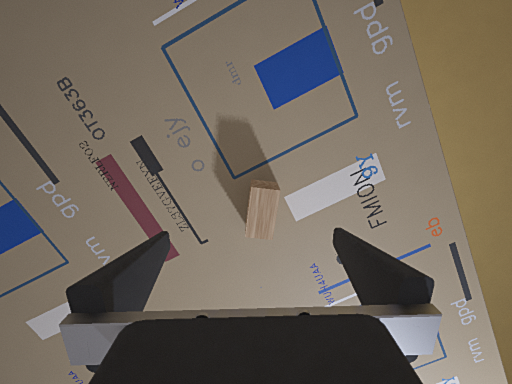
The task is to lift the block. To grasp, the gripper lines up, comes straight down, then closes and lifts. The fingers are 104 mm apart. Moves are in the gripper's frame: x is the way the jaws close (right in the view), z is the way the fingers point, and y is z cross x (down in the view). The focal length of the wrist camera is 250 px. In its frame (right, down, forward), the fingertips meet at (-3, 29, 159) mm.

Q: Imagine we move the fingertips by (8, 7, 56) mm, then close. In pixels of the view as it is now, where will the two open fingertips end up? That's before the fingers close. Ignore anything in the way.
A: (200, 216) and (321, 213)

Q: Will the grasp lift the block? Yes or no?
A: No

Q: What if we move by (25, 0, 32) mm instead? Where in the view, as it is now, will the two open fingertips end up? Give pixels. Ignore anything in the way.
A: (215, 218) and (351, 215)

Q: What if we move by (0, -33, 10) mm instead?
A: (168, 185) and (332, 183)

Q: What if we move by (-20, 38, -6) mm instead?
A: (142, 297) and (300, 293)

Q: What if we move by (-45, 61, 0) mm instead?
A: (114, 319) and (263, 314)

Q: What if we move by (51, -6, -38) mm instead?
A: (250, 264) and (461, 259)

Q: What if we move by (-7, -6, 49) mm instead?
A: (178, 204) and (305, 202)

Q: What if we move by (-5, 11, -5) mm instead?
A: (160, 259) and (325, 256)
